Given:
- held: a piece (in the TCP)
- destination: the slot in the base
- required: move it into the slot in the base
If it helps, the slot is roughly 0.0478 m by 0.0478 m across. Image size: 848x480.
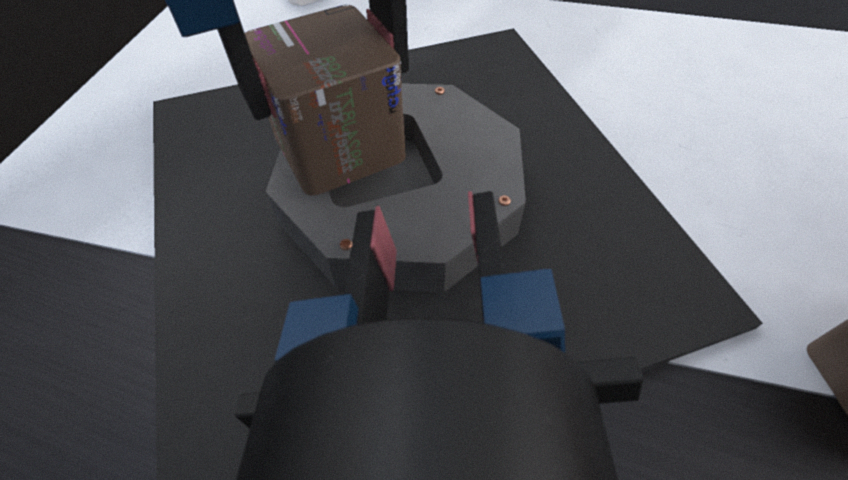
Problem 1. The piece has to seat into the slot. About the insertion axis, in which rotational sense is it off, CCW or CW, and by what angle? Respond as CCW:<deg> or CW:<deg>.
CCW:9.3

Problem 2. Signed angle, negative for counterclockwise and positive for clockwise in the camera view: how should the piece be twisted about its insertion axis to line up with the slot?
9.3°

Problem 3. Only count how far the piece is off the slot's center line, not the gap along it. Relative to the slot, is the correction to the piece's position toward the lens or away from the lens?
Toward the lens

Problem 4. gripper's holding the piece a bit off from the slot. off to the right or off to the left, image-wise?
to the left

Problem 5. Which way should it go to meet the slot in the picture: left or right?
Right
